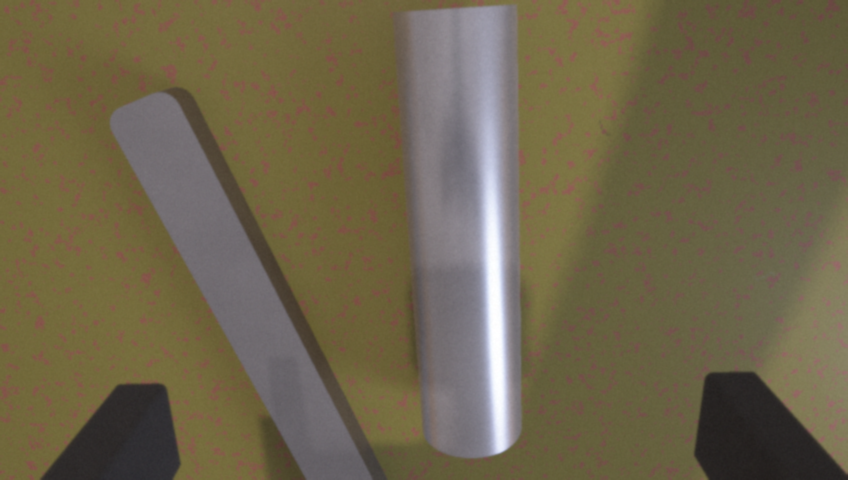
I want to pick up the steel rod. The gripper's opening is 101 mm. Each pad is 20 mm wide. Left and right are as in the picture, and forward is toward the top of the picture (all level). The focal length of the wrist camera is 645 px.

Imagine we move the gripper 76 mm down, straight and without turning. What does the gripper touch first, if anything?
Nothing

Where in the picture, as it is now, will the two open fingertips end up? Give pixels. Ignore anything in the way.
[267, 271] and [597, 264]

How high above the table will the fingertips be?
27 mm

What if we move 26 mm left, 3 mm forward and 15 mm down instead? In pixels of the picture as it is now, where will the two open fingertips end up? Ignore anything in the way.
[80, 368] and [546, 358]

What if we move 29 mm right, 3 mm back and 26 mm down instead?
[340, 368] and [773, 359]
